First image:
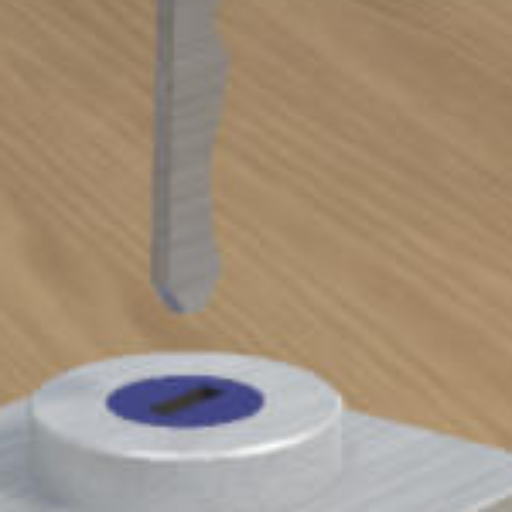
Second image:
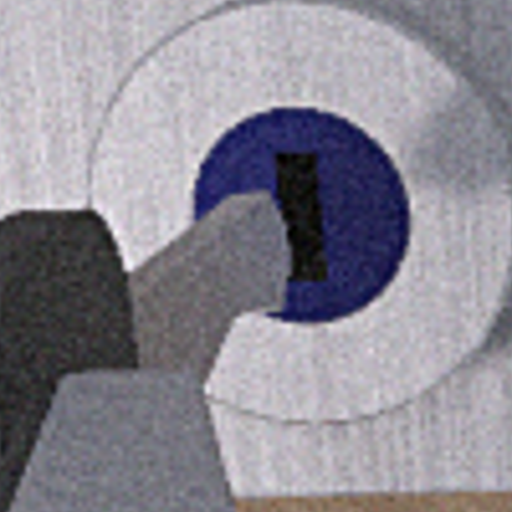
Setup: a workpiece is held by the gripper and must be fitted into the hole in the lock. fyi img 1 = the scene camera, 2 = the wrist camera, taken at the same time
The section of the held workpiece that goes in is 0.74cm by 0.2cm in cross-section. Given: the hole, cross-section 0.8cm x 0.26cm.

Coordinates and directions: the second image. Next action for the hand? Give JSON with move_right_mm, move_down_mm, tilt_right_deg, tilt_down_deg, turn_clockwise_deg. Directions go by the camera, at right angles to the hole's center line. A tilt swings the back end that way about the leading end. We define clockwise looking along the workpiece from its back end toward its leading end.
{"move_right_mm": -0.1, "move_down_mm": -0.1, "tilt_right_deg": 0, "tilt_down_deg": 0, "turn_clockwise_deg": 0}
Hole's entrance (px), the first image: [185, 401]
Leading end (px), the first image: [187, 309]
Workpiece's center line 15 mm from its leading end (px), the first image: [191, 140]
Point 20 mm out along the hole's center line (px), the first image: [189, 177]
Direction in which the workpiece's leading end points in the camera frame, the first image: [-0.07, 0.97, 0.22]
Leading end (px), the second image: [270, 246]
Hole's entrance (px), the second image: [301, 216]
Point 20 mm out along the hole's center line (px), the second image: [216, 289]
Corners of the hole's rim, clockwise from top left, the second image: [273, 151], [316, 150], [328, 280], [286, 281]
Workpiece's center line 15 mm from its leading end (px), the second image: [201, 306]
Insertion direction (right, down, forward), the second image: [0.04, -0.28, 0.96]
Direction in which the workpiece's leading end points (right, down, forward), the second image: [0.04, -0.28, 0.96]
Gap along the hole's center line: 8.2 mm
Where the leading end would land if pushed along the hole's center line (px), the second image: [302, 218]
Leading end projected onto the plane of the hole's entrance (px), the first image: [185, 400]
